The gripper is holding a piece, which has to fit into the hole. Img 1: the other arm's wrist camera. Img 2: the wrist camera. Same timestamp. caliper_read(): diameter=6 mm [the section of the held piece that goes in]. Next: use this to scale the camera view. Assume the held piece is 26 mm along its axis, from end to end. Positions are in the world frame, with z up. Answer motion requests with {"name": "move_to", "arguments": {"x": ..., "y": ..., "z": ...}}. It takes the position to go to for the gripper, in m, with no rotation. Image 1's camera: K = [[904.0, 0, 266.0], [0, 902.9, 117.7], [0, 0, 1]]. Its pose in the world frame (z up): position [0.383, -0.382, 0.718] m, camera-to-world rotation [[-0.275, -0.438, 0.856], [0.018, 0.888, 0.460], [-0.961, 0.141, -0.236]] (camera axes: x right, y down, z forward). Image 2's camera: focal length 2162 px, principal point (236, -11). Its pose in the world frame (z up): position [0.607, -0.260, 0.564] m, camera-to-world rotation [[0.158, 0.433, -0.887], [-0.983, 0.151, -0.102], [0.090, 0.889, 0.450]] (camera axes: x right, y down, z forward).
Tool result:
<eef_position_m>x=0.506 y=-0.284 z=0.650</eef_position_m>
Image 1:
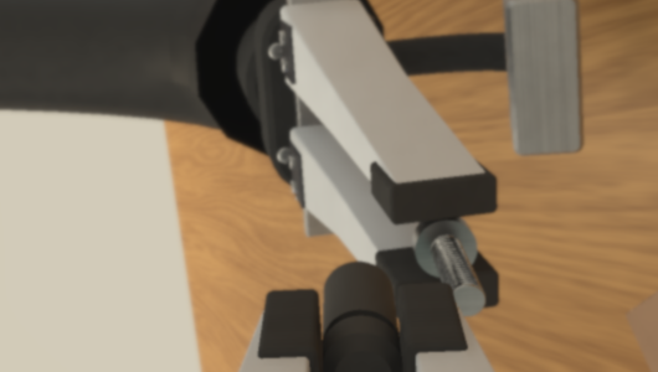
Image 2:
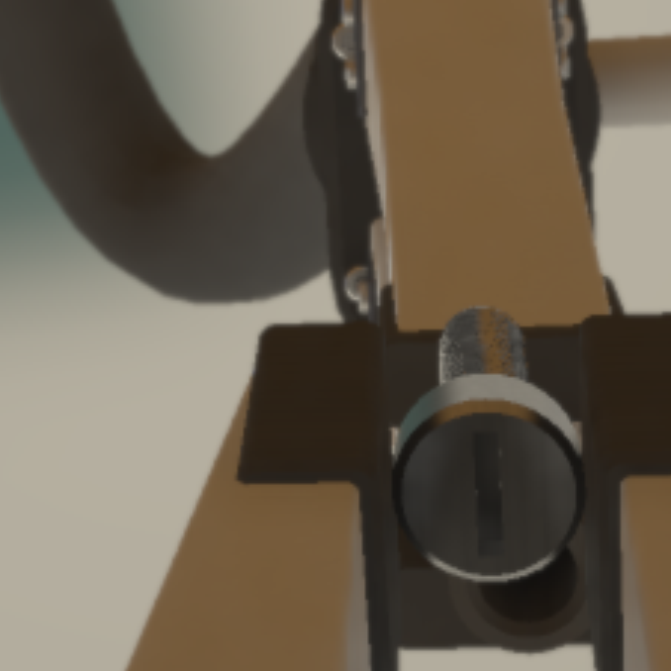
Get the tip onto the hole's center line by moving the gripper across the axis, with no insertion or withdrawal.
{"name": "move_to", "arguments": {"x": 0.512, "y": -0.285, "z": 0.667}}
